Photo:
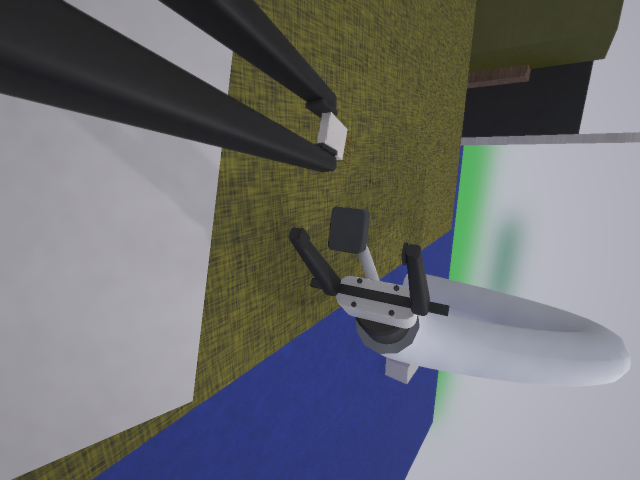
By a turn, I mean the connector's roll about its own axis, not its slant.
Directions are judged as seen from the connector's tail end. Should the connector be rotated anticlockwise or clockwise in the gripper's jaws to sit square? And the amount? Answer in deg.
7 degrees anticlockwise
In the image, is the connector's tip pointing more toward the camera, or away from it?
Away
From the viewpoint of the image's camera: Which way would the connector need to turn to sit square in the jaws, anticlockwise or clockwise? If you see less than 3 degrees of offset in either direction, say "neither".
Anticlockwise
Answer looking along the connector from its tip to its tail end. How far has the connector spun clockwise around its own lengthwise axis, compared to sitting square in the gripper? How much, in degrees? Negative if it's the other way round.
-7
